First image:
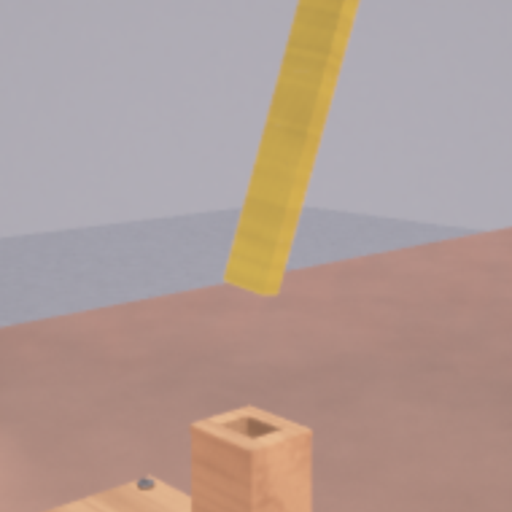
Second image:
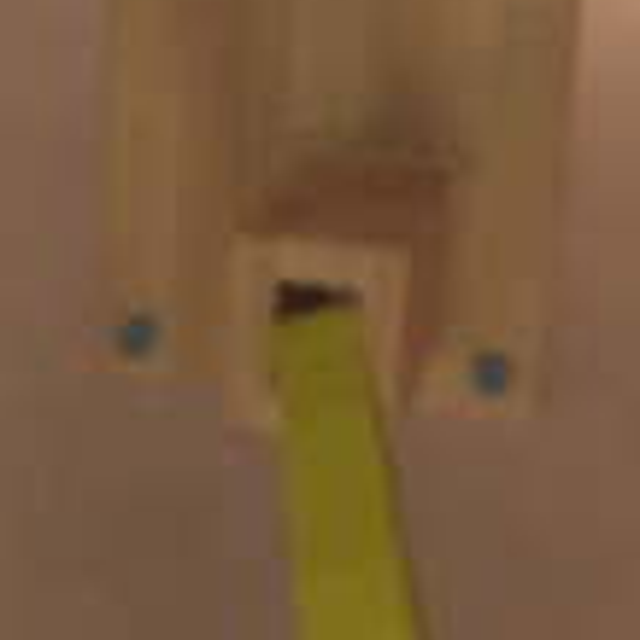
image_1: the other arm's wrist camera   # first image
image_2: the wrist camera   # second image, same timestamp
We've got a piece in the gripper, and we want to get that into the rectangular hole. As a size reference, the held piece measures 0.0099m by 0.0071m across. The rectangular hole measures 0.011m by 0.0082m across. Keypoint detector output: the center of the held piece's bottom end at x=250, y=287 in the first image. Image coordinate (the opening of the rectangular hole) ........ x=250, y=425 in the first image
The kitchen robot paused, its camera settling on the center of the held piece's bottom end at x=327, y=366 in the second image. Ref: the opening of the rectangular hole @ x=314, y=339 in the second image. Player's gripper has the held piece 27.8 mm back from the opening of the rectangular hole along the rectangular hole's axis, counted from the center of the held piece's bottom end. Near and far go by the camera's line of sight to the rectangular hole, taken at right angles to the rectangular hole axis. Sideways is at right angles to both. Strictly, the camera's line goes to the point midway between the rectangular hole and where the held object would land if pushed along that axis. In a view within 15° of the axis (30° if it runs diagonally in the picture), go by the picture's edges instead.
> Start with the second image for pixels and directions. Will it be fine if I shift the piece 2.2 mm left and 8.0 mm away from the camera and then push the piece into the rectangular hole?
Not yet. Tilt the piece's rear end 15° left, pivoting on its leading end. Twist it 19° clockwise, as seen from its rear end. Then make that move, and push it straight in.
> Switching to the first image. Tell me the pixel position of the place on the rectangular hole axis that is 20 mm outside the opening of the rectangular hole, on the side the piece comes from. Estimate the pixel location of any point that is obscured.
x=250, y=333
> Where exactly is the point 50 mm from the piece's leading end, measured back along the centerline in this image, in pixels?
x=314, y=54
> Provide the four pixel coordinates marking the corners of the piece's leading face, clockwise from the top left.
x=222, y=280, x=239, y=280, x=277, y=294, x=262, y=295
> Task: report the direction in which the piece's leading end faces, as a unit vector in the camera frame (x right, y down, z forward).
[-0.26, 0.95, 0.14]
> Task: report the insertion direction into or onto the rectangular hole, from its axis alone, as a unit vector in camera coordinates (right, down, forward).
[0.00, 0.98, 0.20]
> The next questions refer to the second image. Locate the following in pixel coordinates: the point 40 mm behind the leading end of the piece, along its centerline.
x=363, y=613
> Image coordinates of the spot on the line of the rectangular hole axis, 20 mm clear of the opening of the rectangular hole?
x=276, y=401
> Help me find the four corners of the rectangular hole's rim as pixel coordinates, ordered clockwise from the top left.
x=275, y=279, x=361, y=288, x=353, y=398, x=268, y=389
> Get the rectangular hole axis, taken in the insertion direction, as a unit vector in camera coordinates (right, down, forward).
[0.16, -0.46, 0.87]
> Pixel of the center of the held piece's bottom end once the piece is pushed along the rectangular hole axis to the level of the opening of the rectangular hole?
x=375, y=282
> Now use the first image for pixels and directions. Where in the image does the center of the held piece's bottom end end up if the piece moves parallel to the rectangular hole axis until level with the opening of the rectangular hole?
x=250, y=412
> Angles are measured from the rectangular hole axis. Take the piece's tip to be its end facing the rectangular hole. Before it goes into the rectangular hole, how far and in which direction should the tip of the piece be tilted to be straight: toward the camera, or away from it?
3° away from the camera
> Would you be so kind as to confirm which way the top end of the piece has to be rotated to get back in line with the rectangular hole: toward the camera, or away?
Toward
